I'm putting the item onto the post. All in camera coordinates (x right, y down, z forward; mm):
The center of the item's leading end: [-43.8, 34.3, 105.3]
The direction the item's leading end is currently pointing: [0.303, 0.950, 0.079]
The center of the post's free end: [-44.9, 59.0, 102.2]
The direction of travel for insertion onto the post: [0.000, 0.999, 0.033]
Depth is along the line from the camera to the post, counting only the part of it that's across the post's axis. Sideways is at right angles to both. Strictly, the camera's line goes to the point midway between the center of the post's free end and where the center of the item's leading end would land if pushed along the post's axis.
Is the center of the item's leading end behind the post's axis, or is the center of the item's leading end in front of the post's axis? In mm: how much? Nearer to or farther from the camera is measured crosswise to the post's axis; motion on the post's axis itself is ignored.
3.2 mm behind
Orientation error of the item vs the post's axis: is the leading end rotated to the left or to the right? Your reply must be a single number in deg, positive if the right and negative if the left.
17
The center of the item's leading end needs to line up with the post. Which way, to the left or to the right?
Left
